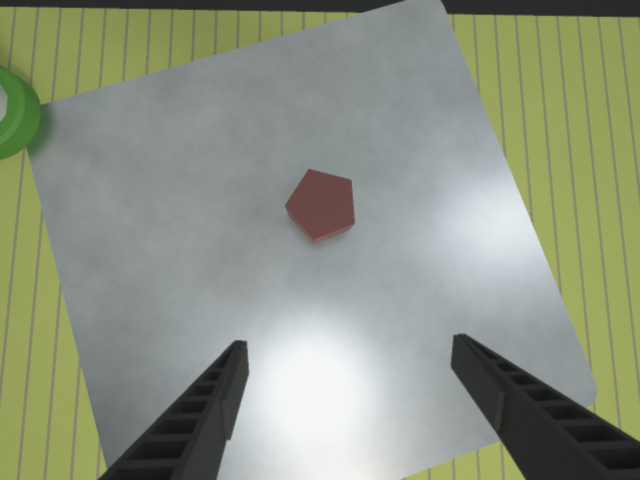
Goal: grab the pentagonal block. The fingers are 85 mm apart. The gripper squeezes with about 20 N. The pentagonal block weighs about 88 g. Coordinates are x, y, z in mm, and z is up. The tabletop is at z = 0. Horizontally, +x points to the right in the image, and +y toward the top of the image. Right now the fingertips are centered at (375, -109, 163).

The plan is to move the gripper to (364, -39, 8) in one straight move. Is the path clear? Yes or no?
Yes
